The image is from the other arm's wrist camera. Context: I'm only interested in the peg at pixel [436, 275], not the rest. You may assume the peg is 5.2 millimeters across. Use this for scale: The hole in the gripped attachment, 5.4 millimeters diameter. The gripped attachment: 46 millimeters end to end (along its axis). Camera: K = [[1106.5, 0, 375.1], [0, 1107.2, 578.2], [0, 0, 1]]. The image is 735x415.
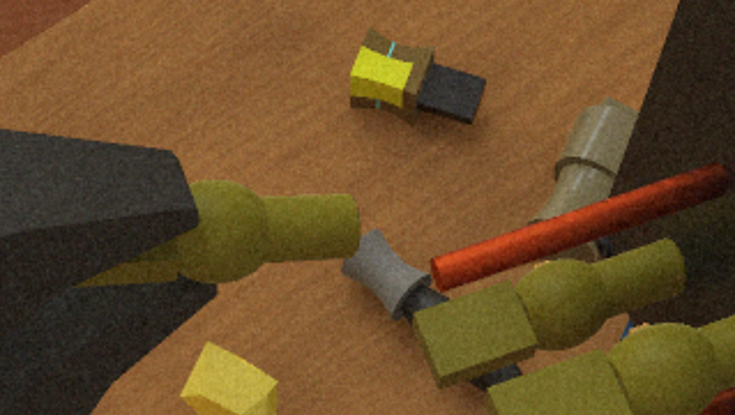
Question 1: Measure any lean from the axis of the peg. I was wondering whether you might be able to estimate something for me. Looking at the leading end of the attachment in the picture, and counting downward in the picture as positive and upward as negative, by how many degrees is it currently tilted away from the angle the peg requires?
+14°
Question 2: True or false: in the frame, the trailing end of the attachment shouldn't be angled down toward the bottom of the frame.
False
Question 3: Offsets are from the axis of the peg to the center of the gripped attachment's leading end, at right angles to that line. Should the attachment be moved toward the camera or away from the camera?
toward the camera
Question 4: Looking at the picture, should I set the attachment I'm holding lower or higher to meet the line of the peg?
lower
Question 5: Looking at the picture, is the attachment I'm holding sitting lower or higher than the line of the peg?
higher
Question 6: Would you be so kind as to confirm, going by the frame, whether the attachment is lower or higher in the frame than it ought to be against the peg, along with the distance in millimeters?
Higher, 10.9 mm
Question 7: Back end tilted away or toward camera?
toward
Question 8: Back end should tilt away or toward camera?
away
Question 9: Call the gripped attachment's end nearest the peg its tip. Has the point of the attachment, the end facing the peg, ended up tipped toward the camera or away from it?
Away from it
